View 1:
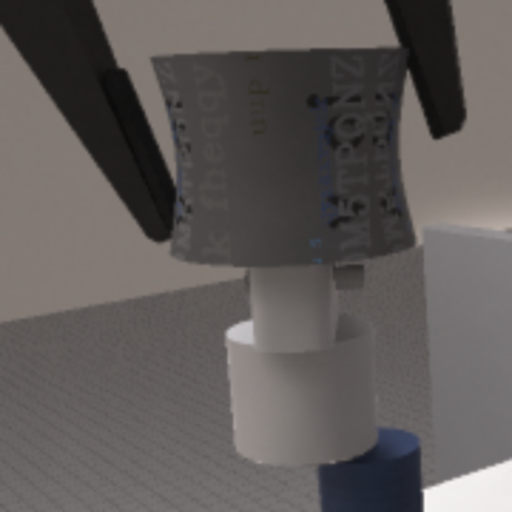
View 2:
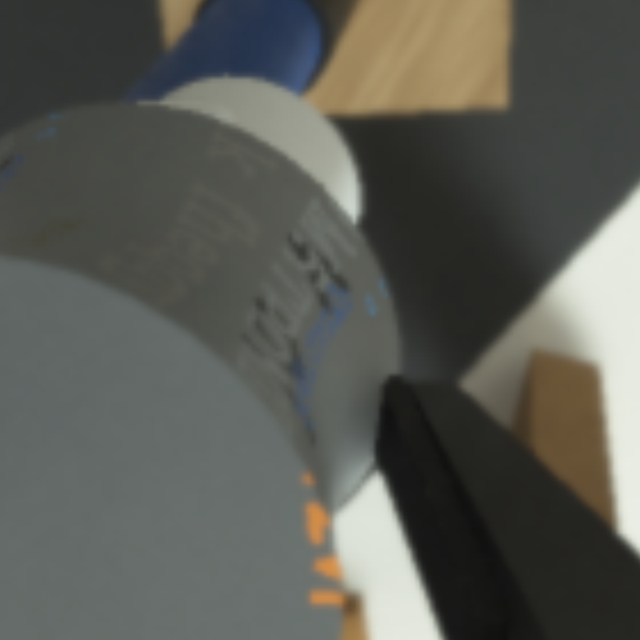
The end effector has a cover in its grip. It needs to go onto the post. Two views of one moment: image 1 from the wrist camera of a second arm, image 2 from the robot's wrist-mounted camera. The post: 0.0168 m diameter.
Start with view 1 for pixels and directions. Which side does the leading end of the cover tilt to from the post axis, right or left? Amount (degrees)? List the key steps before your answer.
Leading end at (307, 442)
50 mm back along its center line: (286, 112)
If it were straight, that would be at (274, 113)
The difference has a component of 11.1 px right
At about 7.03 px/mm, that's 11.1 / 7.03 = 1.6 mm
Its tail end leans asin(1.6 / 50) = 2° that way, so its leading end points left
So: 2 deg left

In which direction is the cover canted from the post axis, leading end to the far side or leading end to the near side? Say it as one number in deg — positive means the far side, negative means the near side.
0

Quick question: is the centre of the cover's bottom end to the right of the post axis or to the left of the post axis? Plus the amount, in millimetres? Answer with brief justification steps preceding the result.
Leading end at (307, 442), post at (367, 444)
Gap along the axis ≈ 1.4 mm
Pushed straight on, it lands at (307, 451)
Its miss has a component of 59.7 px left
Scale that way ≈ 6.32 px/mm
Offset = 59.7 / 6.32 = 9.4 mm
So: 9.4 mm left

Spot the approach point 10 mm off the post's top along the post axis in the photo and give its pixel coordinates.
(362, 384)

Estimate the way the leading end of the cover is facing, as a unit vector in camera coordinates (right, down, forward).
[0.03, 0.95, 0.31]

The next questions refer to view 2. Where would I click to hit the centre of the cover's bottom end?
(238, 190)

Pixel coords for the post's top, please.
(147, 200)

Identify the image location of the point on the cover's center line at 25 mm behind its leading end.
(168, 304)

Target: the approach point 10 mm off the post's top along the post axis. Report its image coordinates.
(120, 239)

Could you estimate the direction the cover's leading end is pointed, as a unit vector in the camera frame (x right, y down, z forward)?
[0.32, -0.29, 0.90]

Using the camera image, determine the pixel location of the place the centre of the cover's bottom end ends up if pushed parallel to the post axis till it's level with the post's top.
(241, 185)
